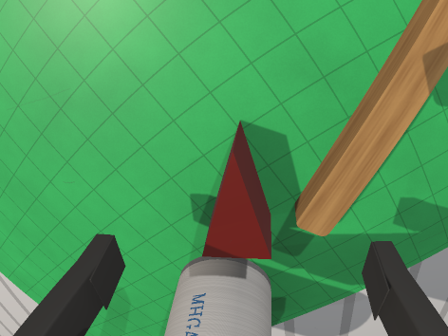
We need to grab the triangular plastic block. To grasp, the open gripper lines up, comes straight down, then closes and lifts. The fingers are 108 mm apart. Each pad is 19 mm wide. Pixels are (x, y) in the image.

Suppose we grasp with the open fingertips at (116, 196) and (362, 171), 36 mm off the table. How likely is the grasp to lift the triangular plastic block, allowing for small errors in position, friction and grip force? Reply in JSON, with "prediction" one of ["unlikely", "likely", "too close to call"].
{"prediction": "too close to call"}
